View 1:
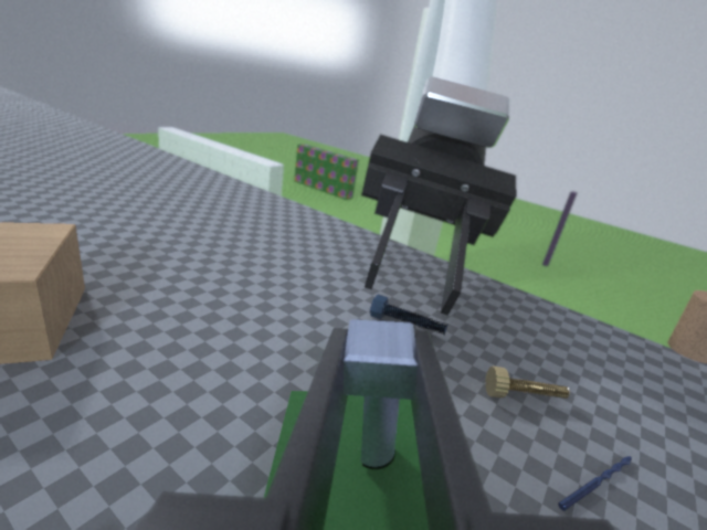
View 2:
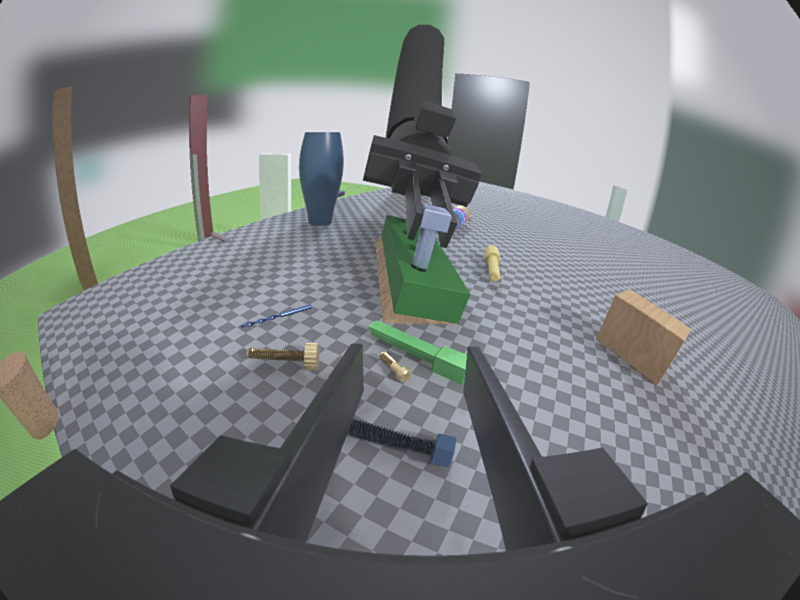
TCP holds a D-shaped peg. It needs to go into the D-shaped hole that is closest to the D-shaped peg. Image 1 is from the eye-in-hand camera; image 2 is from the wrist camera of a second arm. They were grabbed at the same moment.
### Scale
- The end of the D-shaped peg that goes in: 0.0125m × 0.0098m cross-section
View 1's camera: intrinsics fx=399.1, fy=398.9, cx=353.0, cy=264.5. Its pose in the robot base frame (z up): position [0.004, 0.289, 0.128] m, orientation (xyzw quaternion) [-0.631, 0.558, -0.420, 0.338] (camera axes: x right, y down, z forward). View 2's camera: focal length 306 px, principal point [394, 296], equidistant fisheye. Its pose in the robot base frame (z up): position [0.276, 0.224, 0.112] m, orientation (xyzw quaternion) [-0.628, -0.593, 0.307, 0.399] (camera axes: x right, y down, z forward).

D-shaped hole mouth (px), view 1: [374, 451]
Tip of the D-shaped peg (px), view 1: [373, 448]
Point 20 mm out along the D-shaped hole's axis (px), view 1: [375, 400]
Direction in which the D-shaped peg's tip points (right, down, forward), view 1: [-0.03, 0.91, 0.42]
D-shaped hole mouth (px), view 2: [419, 267]
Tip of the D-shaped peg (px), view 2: [421, 264]
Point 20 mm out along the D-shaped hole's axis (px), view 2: [428, 240]
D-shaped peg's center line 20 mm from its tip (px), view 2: [428, 237]
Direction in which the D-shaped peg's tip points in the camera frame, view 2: [-0.21, 0.86, 0.47]
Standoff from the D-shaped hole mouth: 0.20 cm
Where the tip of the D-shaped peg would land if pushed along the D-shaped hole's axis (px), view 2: [420, 267]
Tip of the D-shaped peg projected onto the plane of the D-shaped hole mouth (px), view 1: [373, 453]
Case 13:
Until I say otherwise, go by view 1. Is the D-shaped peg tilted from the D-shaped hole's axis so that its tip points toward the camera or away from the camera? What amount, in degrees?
0 degrees
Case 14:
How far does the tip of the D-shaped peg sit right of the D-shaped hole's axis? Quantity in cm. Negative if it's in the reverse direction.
-0.03
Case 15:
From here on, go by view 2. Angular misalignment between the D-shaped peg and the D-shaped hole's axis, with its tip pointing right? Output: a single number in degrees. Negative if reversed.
2
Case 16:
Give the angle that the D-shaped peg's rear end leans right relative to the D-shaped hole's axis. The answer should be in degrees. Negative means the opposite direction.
-2
